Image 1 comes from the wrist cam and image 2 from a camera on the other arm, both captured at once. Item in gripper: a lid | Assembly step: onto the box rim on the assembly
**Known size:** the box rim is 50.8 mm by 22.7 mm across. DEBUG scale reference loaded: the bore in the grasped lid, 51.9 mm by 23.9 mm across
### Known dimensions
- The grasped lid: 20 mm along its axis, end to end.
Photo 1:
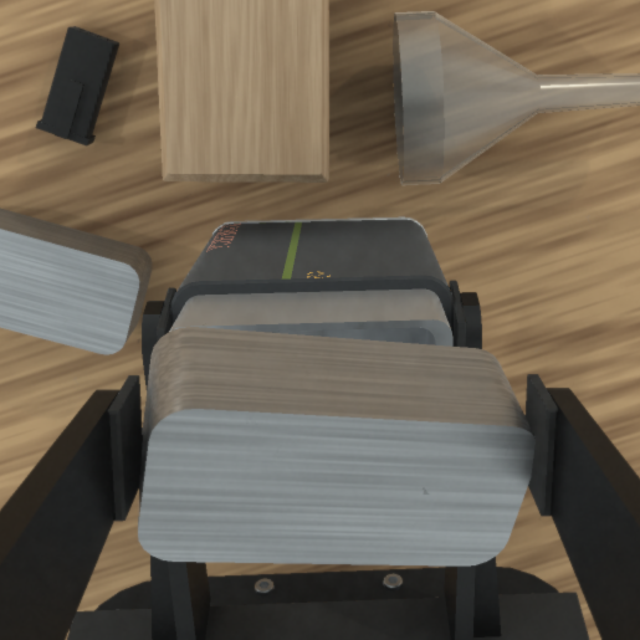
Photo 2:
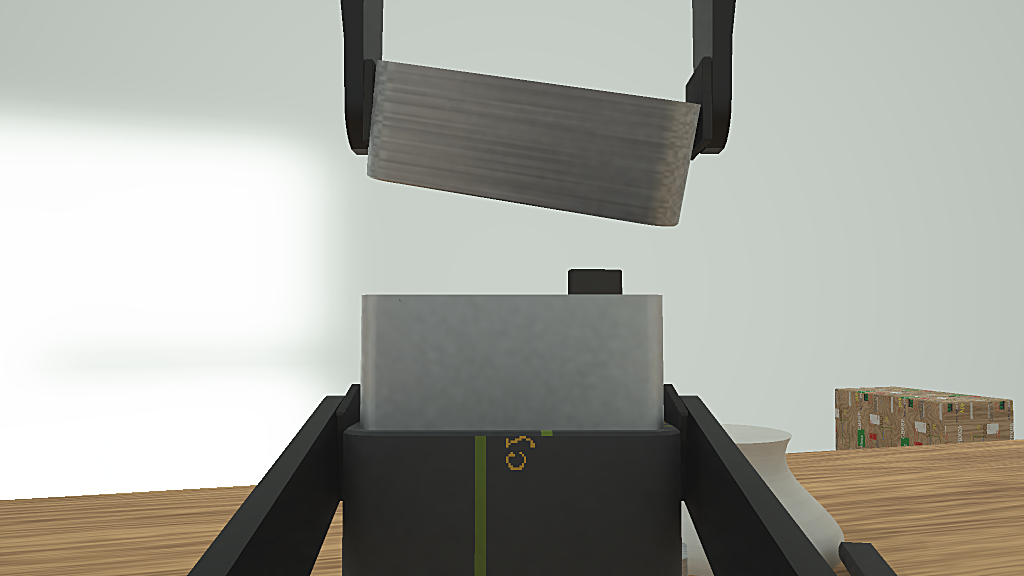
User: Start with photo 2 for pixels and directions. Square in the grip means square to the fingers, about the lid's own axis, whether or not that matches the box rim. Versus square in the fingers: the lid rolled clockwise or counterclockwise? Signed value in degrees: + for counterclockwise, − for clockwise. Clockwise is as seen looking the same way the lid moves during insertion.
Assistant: -11
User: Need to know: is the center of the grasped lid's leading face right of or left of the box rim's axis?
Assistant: right
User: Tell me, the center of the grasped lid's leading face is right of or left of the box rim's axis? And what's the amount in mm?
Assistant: right, 2.7 mm
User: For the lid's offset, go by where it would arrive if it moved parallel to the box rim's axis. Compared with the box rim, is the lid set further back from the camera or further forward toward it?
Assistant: Further back
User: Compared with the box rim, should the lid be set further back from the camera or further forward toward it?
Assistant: Further forward
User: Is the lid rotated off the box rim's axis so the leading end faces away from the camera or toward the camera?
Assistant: away
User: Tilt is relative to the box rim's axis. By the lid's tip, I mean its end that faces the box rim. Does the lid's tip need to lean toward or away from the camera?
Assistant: It needs to lean toward the camera.
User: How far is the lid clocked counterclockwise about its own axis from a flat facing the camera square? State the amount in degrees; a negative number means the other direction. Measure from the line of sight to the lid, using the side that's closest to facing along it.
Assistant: -10
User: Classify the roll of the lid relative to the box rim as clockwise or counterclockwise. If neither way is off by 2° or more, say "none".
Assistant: clockwise
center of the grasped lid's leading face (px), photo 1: (324, 408)
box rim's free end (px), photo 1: (311, 384)
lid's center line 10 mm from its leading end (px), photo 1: (332, 449)
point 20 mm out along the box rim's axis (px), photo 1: (307, 426)
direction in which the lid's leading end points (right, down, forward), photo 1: [-0.18, -0.51, 0.84]
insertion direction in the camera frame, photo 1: [-0.04, -0.24, 0.97]
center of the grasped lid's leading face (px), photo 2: (526, 194)
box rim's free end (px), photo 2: (511, 297)
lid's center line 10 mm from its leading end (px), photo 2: (534, 139)
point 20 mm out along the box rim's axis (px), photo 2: (511, 186)
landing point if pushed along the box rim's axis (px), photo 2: (526, 298)
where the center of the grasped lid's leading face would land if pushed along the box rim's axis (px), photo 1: (325, 369)
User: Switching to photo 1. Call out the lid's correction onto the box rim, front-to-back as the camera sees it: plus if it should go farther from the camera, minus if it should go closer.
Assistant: +2.9 mm
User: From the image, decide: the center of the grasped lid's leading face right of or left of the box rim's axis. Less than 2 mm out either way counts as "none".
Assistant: right
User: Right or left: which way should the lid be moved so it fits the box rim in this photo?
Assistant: left
